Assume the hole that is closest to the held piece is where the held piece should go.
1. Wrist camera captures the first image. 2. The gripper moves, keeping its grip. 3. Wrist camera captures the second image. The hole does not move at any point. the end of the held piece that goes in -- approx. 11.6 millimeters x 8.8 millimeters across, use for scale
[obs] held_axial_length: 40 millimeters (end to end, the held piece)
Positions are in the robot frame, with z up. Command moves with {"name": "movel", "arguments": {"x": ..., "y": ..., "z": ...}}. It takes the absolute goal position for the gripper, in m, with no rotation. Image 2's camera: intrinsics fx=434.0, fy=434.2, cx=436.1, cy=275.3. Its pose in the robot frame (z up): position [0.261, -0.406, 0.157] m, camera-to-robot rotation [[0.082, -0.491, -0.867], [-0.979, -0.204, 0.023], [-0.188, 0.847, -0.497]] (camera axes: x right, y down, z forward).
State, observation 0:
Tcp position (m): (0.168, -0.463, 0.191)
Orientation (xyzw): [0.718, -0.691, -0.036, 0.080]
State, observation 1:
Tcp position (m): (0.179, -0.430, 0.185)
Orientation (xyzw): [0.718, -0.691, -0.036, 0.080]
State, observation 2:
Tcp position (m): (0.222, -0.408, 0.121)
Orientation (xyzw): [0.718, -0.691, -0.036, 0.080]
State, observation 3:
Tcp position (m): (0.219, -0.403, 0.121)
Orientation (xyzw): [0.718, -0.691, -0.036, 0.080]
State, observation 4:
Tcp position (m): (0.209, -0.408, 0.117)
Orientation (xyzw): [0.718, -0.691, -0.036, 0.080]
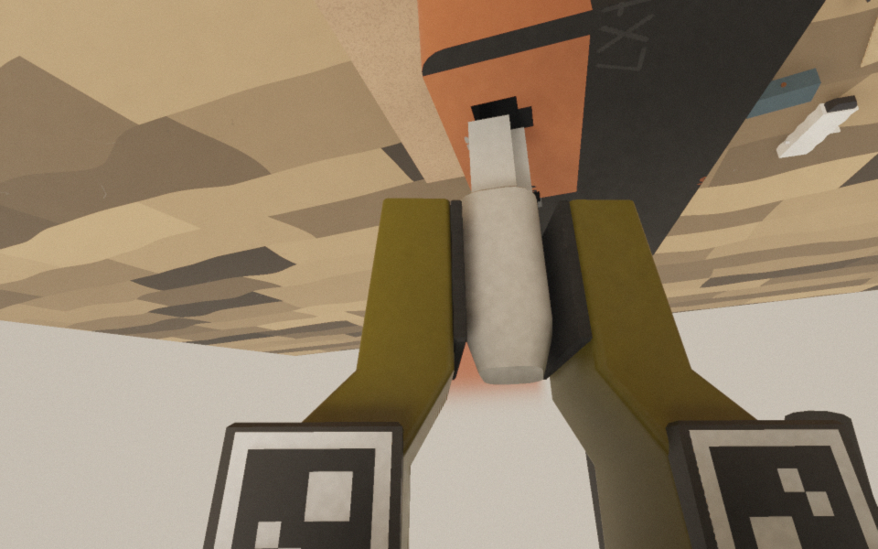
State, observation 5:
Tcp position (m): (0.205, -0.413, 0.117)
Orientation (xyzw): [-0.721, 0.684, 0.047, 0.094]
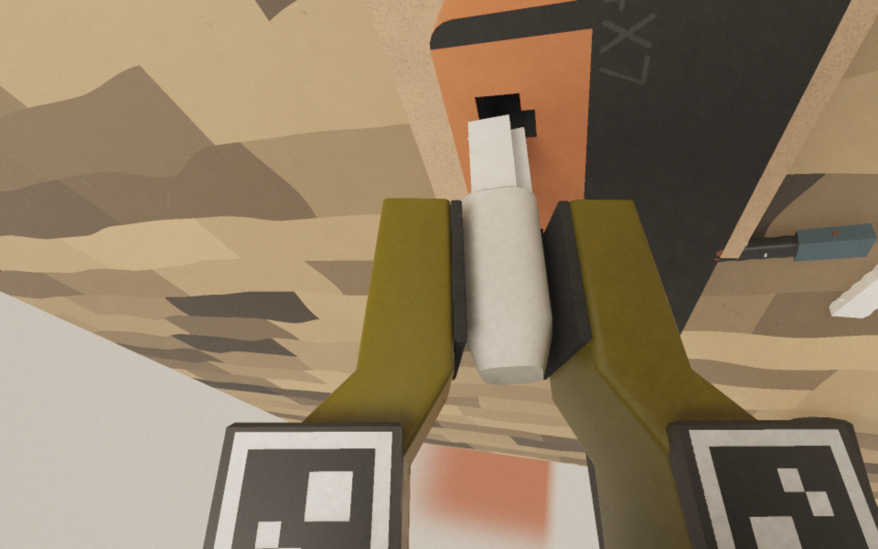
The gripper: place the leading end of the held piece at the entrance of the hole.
{"name": "movel", "arguments": {"x": 0.207, "y": -0.414, "z": 0.114}}
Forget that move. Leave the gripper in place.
{"name": "movel", "arguments": {"x": 0.205, "y": -0.413, "z": 0.117}}
